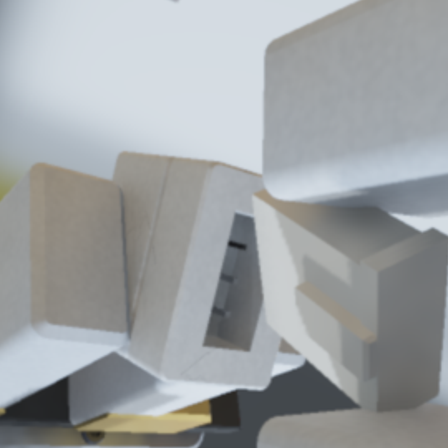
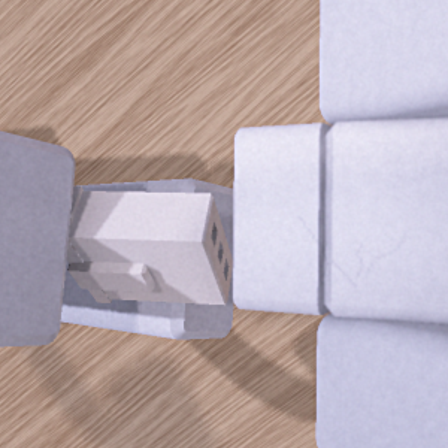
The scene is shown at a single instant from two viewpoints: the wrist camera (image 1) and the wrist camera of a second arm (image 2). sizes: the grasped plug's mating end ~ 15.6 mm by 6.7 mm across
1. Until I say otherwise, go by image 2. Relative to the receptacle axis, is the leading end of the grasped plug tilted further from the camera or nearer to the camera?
Further
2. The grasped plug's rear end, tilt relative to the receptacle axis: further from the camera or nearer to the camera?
Nearer
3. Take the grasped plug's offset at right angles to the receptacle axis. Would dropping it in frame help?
No
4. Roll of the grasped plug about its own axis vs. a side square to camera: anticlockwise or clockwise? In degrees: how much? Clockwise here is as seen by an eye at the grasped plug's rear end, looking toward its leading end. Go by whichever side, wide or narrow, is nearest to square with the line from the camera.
Anticlockwise, 30.9 degrees
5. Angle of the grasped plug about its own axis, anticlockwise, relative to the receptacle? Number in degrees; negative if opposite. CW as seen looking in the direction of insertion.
34.4
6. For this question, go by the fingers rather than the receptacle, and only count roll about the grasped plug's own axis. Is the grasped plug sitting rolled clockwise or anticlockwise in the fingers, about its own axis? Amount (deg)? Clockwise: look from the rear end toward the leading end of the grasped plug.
Anticlockwise, 27.3 degrees
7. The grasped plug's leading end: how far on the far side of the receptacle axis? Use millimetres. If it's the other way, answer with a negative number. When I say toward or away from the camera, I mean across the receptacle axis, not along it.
5.3
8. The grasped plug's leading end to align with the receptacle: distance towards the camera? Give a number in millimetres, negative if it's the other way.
5.3
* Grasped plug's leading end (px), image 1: (285, 249)
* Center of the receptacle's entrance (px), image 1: (243, 283)
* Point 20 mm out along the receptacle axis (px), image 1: (366, 325)
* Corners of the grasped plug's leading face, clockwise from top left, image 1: (250, 192), (308, 169), (316, 297), (265, 321)
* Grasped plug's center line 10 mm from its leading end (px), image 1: (347, 294)
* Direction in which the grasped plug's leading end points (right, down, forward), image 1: [-0.47, -0.48, 0.74]
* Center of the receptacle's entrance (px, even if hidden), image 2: (285, 218)
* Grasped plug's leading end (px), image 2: (220, 252)
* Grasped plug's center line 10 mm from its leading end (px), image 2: (144, 249)
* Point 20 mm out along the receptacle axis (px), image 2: (134, 217)
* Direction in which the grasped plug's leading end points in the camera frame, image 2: [0.98, 0.03, -0.18]
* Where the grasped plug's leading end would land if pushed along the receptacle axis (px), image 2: (301, 255)
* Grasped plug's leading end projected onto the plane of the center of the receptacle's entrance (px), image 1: (225, 234)
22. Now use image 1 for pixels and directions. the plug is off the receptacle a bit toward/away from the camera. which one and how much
toward, 4.6 mm
